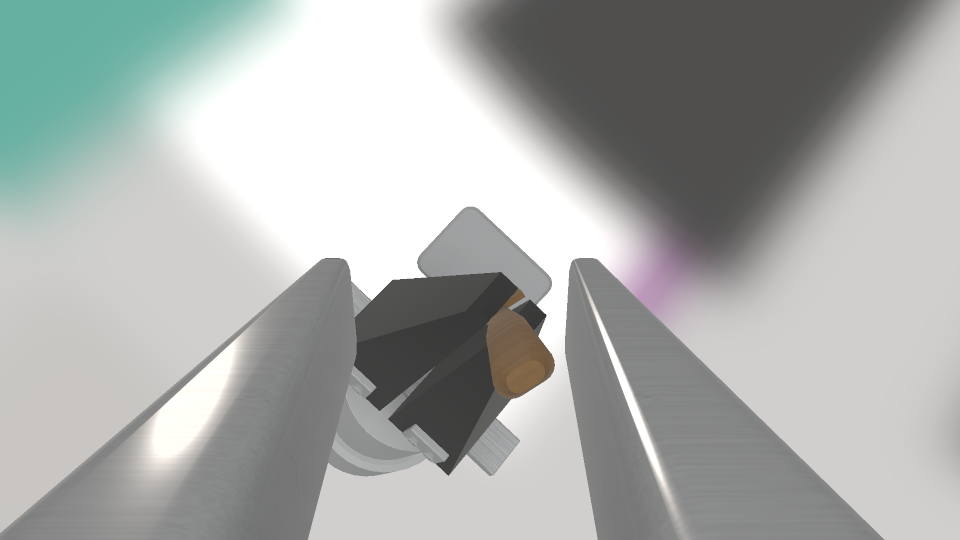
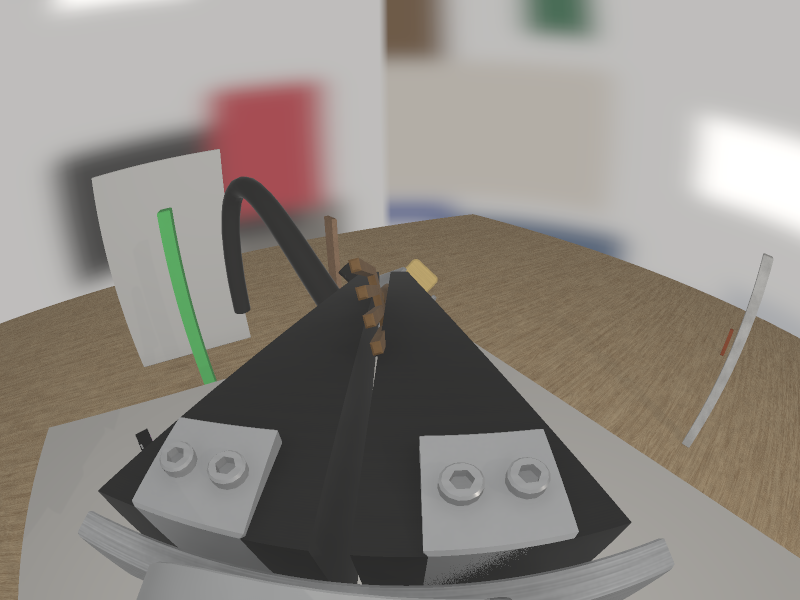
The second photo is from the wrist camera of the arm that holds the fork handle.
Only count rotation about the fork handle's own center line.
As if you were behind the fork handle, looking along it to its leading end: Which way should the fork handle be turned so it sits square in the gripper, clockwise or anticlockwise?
Clockwise
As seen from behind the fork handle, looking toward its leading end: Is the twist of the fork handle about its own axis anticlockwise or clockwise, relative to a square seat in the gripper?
Anticlockwise
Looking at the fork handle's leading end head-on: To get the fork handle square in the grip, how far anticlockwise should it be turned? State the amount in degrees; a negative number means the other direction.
14
